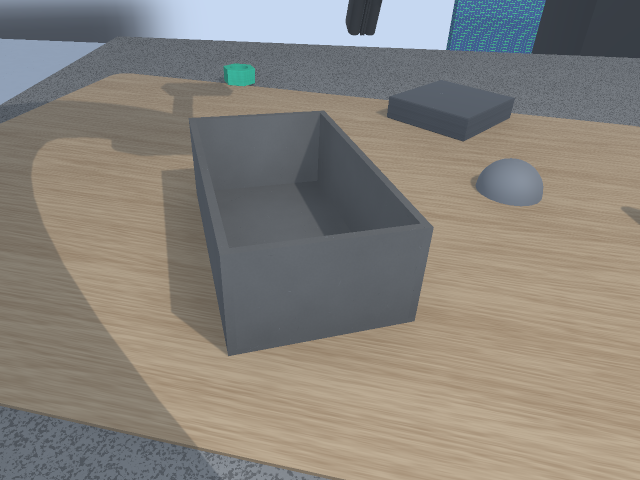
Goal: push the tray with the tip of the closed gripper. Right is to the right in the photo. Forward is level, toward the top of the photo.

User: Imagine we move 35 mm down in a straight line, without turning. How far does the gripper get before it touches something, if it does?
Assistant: All the way
